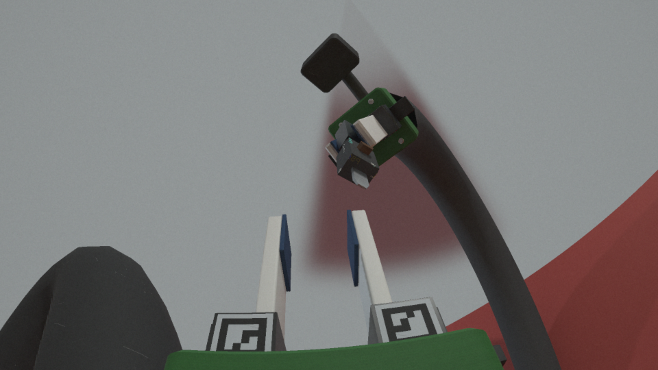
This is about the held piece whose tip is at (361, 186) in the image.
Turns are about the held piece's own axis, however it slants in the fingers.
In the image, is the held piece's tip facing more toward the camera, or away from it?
Toward
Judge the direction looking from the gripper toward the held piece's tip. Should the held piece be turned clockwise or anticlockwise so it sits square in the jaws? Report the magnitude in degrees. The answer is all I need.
17 degrees anticlockwise
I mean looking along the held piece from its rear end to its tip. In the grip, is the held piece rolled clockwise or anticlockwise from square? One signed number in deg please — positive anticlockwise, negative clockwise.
-17
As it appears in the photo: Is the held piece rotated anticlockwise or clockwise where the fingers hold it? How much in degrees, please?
17 degrees anticlockwise
